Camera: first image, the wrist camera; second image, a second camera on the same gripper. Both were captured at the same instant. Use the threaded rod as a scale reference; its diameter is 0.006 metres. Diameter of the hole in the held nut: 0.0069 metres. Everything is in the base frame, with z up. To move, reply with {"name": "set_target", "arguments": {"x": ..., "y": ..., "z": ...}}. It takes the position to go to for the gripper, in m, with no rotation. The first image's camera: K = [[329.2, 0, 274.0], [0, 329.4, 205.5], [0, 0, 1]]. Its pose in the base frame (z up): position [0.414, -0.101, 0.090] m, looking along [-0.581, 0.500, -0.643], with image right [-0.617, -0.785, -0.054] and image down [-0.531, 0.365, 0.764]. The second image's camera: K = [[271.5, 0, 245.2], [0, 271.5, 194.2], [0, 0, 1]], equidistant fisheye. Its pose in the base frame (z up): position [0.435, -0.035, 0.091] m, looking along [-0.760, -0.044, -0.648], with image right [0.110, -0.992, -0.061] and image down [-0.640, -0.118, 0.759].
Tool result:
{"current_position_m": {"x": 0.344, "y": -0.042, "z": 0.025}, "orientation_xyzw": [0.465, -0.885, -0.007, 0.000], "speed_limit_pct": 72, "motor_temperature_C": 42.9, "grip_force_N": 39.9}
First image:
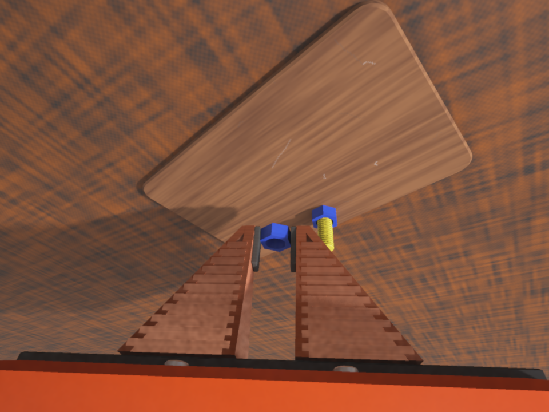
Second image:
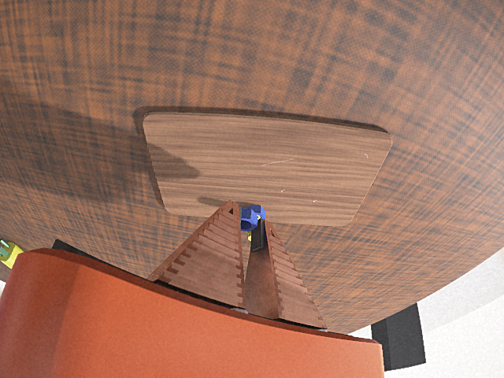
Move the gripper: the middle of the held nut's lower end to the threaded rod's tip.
{"name": "set_target", "arguments": {"x": 0.322, "y": -0.048, "z": 0.023}}
